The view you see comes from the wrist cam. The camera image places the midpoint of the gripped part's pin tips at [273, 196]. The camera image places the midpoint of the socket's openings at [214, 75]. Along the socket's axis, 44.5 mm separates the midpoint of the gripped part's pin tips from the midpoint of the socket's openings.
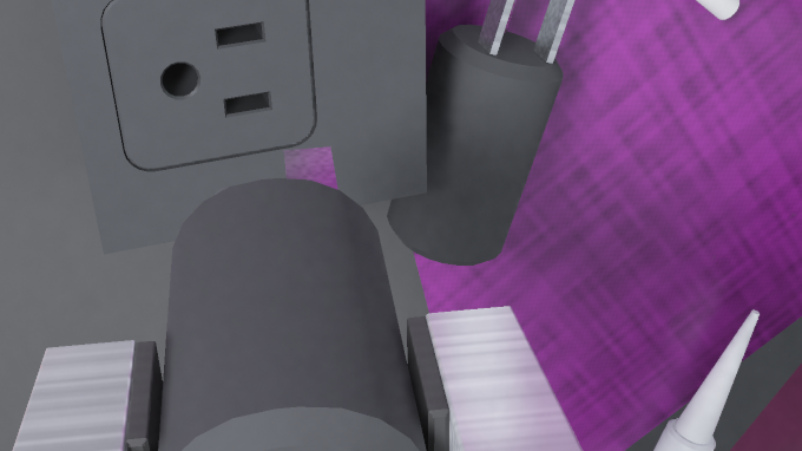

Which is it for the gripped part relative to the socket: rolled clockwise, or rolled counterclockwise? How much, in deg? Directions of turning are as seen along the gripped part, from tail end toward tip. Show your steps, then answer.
Across its tip, its midline runs from [213, 201] to [332, 191]
Matched to the socket, that would run from [213, 201] to [332, 191]
So it's rolled about 0°
Answer: 0 degrees
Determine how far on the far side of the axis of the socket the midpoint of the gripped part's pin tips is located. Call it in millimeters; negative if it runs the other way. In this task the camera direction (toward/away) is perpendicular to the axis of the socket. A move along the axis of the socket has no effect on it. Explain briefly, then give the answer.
Tip at [273, 196], socket at [214, 75]
Gap along the axis ≈ 44.5 mm
Pushed straight in, it lands at [213, 70]
Its miss has a component of 4.6 px closer to the camera
Scale that way ≈ 5.48 px/mm
Offset = 4.6 / 5.48 = 0.8 mm
Answer: -0.8
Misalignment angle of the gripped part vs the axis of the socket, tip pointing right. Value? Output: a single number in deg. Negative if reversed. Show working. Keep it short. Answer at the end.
Tip at [273, 196]
30 mm back along its center line: [282, 325]
If it were straight, that would be at [331, 319]
The difference has a component of 46.6 px left
At about 8.65 px/mm, that's 46.6 / 8.65 = 5.4 mm
Its tail end leans asin(5.4 / 30) = 10° that way, so its tip points right
Answer: 10
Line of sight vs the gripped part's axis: 30 degrees
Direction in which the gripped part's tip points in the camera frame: [-0.10, -0.56, 0.82]
